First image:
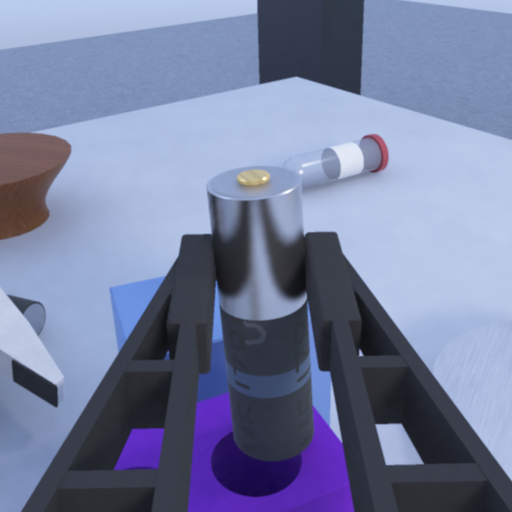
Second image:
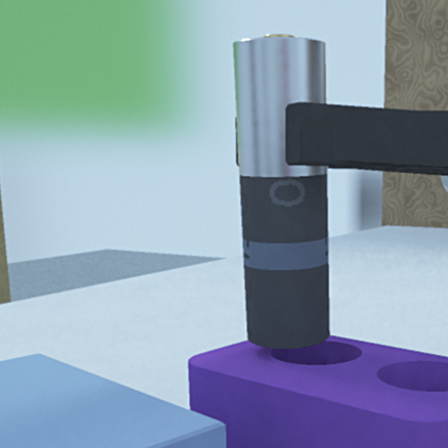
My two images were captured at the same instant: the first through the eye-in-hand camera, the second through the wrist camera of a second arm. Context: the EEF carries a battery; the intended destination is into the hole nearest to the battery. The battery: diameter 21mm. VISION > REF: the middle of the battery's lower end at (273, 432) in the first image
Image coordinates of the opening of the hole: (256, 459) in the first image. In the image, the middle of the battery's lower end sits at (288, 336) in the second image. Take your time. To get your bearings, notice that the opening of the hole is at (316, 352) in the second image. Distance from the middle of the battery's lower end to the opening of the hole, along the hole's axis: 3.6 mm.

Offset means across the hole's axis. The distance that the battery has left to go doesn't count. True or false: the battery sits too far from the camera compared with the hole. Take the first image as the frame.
True

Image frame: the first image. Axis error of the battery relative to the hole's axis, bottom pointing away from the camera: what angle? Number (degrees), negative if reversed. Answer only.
-3

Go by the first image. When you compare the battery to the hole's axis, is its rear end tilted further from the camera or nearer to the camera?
Further

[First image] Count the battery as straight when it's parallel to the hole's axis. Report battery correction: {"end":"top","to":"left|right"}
{"end":"top","to":"right"}

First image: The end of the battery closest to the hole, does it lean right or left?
It leans right.
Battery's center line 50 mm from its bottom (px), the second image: (282, 132)
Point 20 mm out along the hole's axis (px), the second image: (316, 273)
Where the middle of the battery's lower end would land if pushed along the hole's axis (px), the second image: (288, 350)
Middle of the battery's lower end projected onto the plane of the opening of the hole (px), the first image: (273, 442)

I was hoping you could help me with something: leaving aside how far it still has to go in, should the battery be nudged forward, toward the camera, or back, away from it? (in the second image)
forward

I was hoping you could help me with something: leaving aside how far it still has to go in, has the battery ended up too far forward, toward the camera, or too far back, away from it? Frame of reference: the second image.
back

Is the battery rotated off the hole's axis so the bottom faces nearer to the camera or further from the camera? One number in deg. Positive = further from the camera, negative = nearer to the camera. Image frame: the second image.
3

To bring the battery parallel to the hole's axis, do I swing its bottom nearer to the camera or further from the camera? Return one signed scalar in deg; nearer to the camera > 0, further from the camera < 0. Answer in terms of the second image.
3
